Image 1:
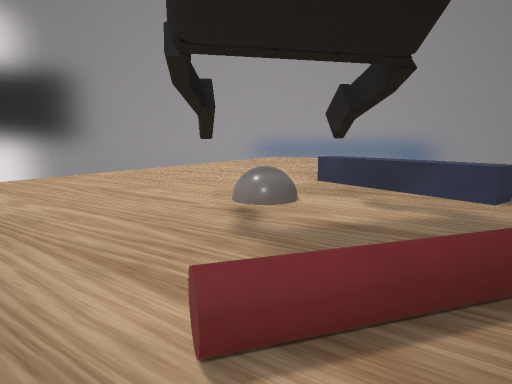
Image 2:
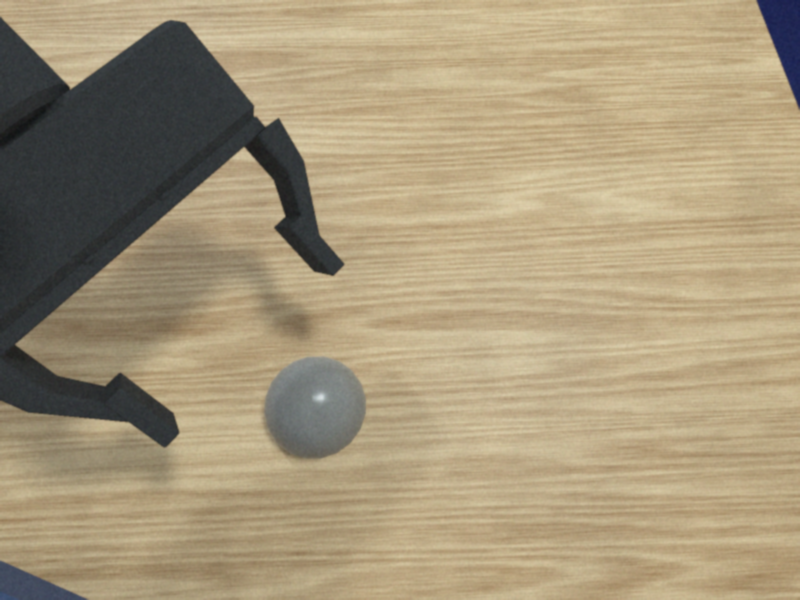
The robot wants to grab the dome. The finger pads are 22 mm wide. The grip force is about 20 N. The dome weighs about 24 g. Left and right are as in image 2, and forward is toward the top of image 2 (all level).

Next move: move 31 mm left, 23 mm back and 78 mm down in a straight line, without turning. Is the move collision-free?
No
